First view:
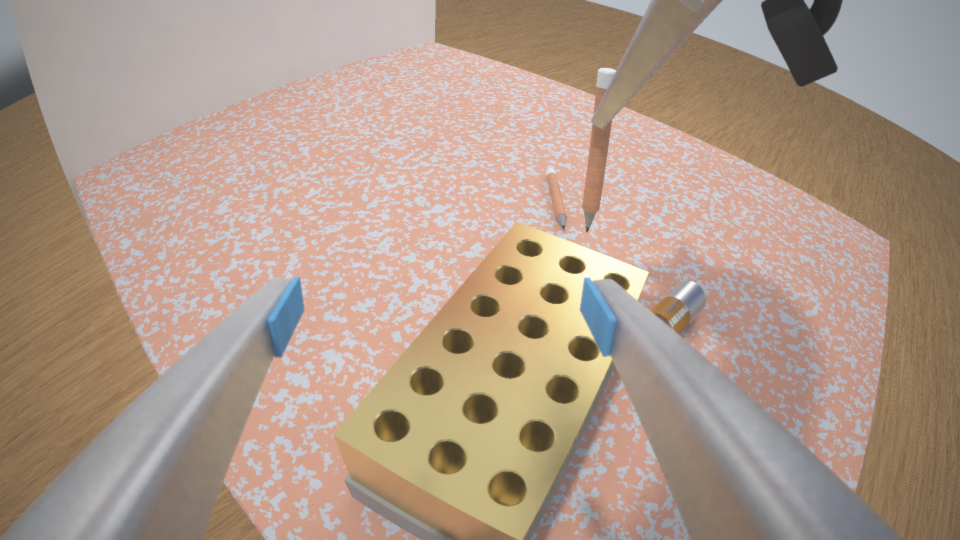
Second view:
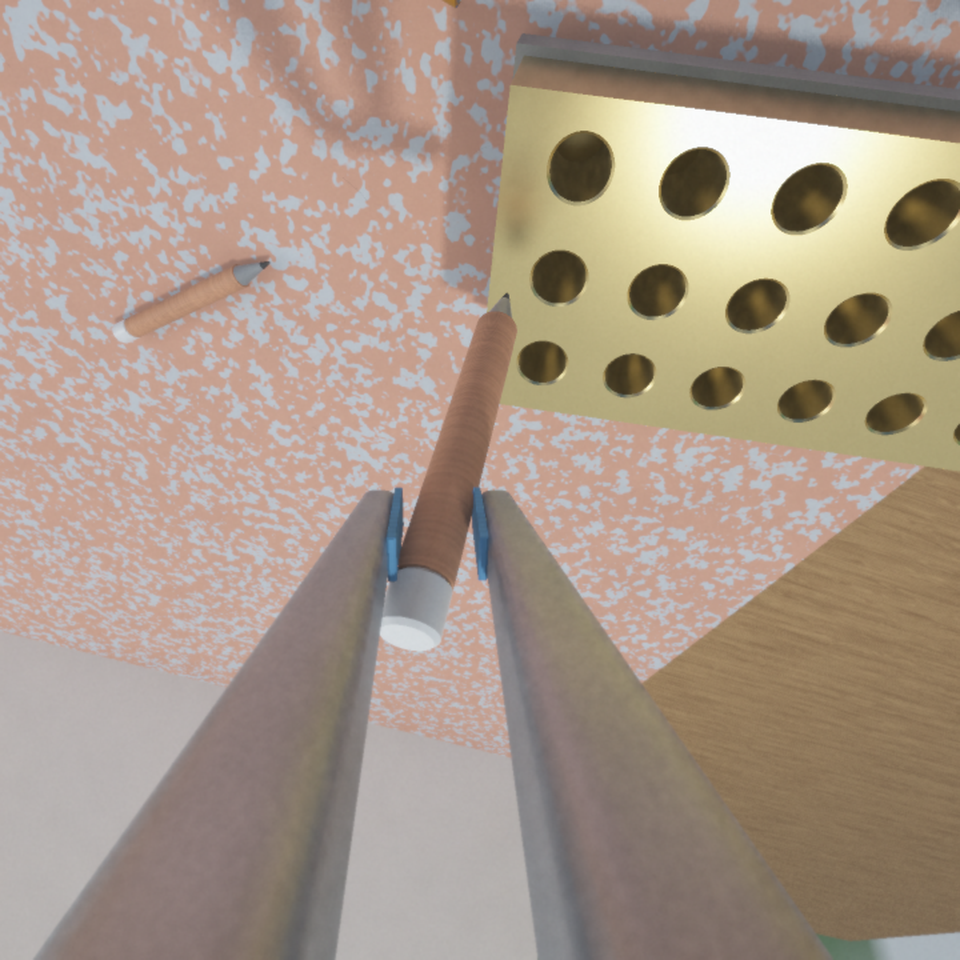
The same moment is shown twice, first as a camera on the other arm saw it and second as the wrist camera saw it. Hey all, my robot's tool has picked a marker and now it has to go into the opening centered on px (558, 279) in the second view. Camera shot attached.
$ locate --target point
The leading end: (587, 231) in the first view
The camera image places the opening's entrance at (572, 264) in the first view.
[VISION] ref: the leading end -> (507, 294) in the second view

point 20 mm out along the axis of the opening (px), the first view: (577, 242)
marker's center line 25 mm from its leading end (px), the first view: (591, 200)
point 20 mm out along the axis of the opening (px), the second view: (557, 307)
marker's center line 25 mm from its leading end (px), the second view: (493, 340)
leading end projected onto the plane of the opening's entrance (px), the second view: (511, 268)
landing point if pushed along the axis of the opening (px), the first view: (582, 252)
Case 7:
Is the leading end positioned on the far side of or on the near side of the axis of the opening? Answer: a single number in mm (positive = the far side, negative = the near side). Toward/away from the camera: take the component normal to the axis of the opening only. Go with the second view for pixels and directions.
-2
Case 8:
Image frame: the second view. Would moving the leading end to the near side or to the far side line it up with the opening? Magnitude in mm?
2 mm to the far side
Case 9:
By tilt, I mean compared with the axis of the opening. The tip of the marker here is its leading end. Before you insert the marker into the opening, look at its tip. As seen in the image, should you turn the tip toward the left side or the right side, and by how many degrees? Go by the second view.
The left side, 3 degrees
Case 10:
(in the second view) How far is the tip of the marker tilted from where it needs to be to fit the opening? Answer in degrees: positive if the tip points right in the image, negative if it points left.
+3°
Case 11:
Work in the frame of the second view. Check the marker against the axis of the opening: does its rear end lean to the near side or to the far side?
far side
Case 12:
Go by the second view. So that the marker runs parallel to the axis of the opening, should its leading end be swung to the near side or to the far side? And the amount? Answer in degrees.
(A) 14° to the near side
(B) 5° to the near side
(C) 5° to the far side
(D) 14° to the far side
C
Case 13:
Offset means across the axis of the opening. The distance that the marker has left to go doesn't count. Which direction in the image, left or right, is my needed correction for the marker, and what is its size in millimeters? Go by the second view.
Right, 16 mm
